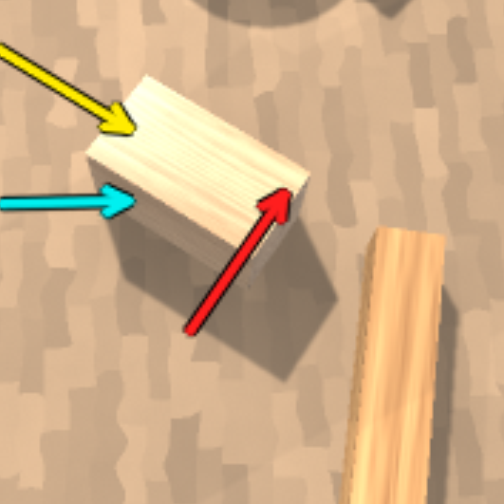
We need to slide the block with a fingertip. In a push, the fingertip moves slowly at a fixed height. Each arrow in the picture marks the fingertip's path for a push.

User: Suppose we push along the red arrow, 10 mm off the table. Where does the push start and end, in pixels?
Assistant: From [190, 331] to [284, 194]

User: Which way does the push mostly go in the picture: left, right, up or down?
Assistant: up

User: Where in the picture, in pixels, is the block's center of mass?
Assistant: [197, 185]

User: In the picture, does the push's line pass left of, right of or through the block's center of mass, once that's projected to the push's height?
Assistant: Right of it

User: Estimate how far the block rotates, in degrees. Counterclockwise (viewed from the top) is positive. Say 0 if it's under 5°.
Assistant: 51
